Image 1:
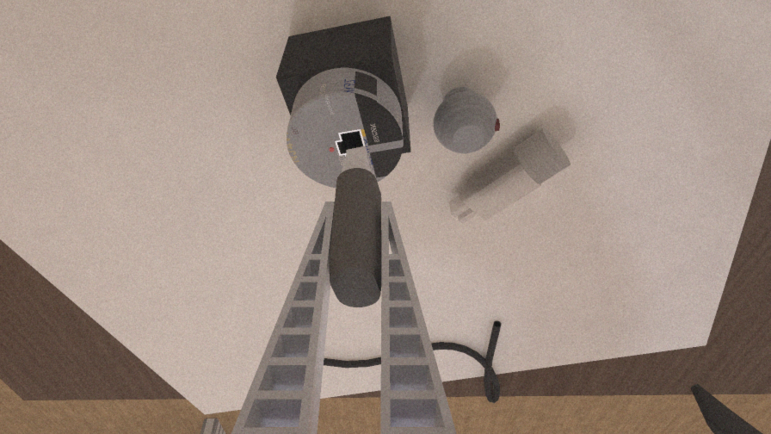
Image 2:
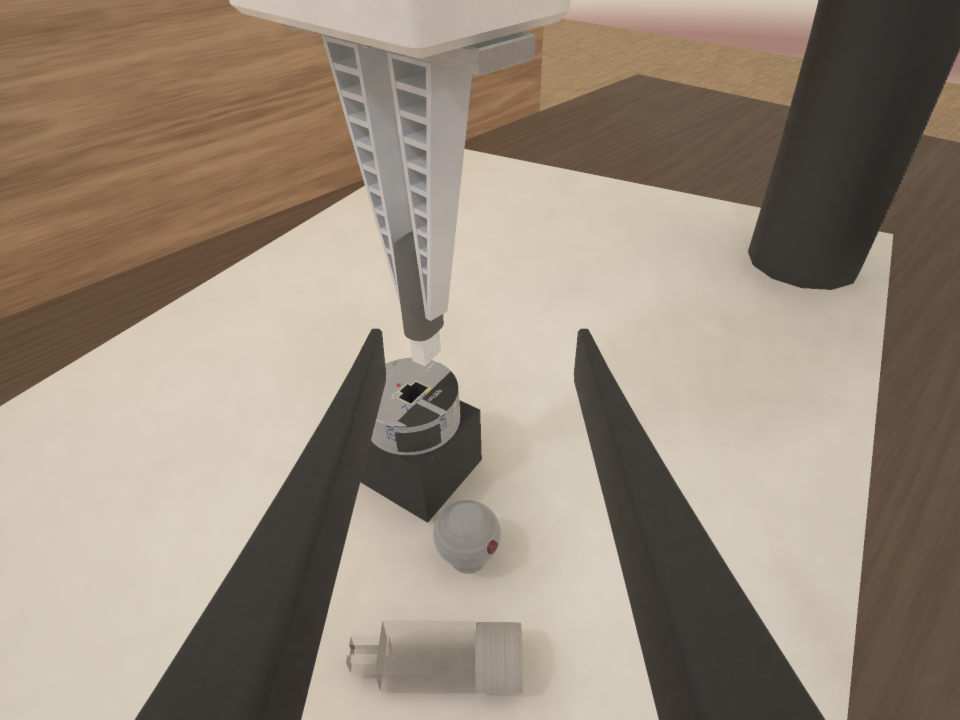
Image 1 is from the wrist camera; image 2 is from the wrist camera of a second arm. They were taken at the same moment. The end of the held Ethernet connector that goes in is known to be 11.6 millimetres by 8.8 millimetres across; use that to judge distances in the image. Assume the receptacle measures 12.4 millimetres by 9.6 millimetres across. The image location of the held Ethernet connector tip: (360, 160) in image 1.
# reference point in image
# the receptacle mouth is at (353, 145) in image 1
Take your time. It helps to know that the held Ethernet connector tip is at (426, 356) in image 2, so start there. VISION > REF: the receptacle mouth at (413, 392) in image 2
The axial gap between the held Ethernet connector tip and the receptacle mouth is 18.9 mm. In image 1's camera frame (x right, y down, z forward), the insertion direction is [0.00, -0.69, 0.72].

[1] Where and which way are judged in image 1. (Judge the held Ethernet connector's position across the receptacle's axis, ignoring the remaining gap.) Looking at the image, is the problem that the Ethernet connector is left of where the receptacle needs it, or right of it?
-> It's right of it.
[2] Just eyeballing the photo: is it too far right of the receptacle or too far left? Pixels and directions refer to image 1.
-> It's too far right.
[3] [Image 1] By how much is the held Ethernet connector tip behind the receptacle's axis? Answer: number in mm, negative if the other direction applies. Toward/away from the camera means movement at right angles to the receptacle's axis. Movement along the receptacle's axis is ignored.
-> -7.3
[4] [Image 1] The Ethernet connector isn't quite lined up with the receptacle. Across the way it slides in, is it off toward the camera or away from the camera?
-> toward
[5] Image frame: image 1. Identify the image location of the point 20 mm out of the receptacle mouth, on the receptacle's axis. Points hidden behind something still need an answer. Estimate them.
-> (351, 178)
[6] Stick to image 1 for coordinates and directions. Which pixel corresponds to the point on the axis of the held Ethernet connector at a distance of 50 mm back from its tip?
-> (356, 272)
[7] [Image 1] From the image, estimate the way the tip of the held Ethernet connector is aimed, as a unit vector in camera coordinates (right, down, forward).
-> [-0.01, -0.69, 0.73]
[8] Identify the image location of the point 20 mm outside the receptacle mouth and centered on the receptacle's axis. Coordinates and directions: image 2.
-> (408, 358)
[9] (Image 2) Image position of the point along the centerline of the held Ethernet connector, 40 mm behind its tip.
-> (418, 277)
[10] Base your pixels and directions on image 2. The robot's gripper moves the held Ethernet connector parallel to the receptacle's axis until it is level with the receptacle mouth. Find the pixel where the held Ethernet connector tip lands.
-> (430, 388)
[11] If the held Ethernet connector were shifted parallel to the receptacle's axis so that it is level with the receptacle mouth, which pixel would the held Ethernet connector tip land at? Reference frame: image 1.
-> (361, 130)
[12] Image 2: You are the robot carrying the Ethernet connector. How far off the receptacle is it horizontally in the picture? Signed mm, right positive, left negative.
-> +7.7 mm
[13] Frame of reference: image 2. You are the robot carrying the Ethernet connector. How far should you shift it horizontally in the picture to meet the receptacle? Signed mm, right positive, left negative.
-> -7.7 mm
